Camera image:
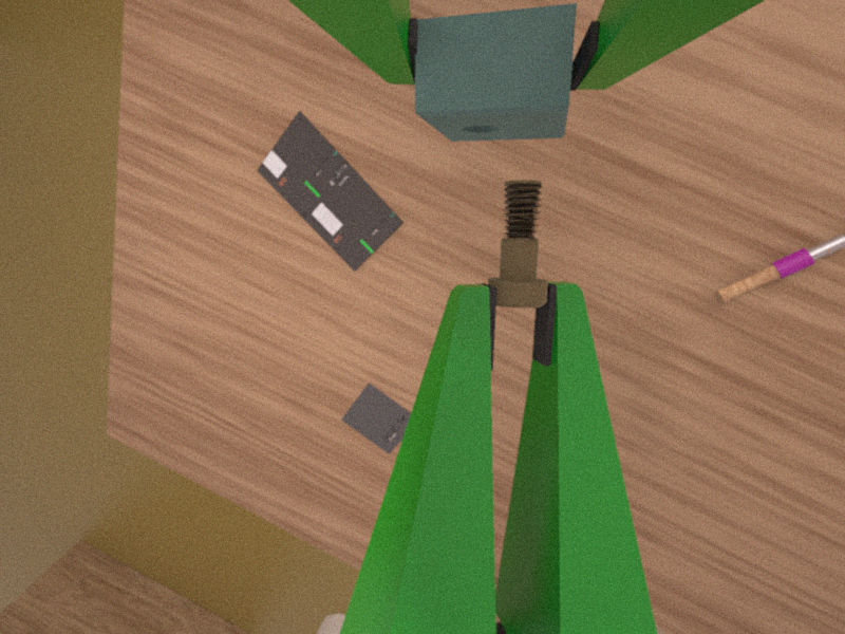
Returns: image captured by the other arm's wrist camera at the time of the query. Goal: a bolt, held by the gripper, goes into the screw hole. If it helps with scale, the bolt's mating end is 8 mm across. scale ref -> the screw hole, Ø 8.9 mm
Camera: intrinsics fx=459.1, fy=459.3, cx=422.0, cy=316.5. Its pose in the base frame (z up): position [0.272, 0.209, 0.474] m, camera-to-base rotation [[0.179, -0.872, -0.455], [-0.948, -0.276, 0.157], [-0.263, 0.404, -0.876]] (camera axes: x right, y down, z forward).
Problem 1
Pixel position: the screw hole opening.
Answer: [480, 129]
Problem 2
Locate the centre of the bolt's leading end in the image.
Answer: [523, 182]
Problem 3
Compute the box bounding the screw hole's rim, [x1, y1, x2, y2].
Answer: [461, 125, 498, 132]
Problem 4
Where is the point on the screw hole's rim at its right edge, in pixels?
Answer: [498, 129]
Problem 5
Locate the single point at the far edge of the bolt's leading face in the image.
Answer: [522, 184]
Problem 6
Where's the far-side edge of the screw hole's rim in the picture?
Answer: [480, 132]
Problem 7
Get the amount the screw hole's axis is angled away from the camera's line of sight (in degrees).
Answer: 80
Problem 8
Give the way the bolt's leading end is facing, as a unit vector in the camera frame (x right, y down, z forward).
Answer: [0.02, -0.98, -0.17]
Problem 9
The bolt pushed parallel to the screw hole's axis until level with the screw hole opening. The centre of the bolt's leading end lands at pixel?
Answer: [527, 110]
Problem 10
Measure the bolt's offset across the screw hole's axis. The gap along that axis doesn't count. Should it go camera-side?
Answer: No.
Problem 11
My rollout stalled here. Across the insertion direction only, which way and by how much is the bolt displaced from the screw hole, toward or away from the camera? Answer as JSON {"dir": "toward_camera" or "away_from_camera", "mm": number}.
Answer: {"dir": "toward_camera", "mm": 19}
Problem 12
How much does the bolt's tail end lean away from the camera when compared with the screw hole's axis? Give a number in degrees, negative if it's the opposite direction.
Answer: -2
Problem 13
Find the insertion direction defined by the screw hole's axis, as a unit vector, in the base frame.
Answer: [0.95, 0.22, -0.21]
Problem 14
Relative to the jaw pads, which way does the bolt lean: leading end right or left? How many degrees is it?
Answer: 1° right
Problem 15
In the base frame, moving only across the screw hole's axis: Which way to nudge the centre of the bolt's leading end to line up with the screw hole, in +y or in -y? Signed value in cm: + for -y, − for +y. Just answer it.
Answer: -1.1
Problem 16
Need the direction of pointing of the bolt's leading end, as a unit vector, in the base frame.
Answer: [0.94, 0.23, -0.25]
